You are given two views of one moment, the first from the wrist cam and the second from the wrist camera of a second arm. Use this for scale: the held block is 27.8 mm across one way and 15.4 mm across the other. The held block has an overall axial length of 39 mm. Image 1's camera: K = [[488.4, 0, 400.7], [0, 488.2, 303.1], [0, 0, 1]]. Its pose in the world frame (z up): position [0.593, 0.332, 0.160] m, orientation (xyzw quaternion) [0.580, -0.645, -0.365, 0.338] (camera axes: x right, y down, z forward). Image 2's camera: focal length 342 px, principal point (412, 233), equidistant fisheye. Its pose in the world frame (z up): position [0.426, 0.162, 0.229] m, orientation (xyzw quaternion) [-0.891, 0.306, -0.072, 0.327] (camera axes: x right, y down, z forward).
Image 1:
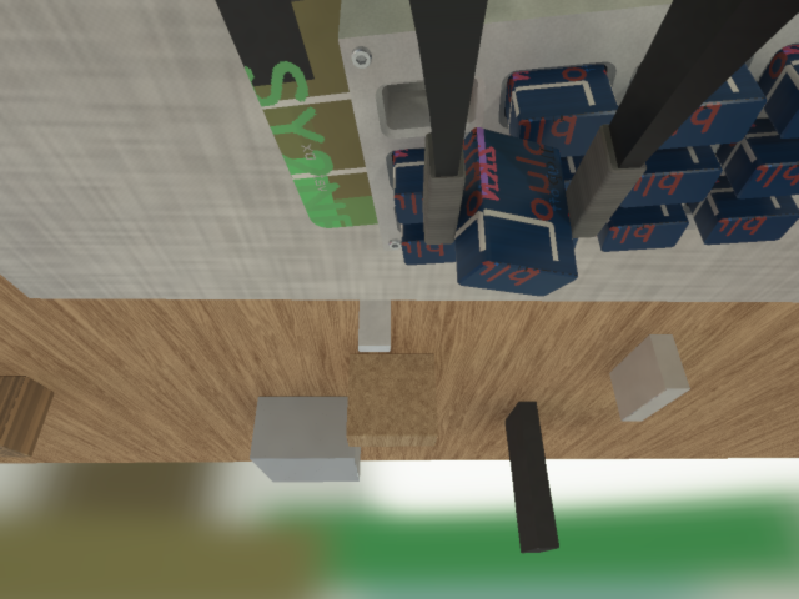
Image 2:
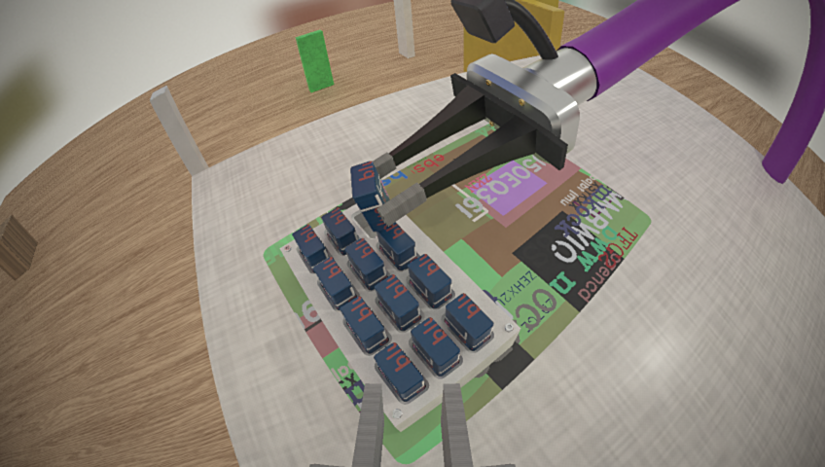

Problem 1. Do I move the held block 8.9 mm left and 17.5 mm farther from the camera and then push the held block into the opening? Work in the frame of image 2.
Not yet. Swing the held block's rear end 10 degrees right and 3 degrees farther from the camera, pivoting on its leading end. Twist it 27 degrees counterclockwise, as seen from its rear end. Then make that move, and slide it straight in.

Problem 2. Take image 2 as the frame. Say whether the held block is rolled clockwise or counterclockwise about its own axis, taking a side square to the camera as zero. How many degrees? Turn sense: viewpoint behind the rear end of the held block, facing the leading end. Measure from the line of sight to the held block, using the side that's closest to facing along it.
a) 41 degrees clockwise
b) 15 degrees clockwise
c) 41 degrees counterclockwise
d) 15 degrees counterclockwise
b

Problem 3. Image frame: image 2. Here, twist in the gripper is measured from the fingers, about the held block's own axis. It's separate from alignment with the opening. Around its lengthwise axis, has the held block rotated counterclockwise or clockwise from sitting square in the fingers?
clockwise
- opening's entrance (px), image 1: (430, 108)
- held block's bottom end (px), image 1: (504, 153)
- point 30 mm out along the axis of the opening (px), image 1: (435, 179)
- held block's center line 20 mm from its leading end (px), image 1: (510, 216)
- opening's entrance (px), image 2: (370, 221)
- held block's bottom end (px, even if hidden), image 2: (381, 214)
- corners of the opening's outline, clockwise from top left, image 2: (352, 215), (369, 205), (389, 226), (371, 237)
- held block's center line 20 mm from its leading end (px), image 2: (372, 196)
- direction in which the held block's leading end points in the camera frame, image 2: [0.23, 0.53, 0.82]
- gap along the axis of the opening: 23.5 mm
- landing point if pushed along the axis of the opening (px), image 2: (385, 235)
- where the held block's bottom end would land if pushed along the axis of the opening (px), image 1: (494, 98)

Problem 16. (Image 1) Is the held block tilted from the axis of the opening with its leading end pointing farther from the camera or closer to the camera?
closer
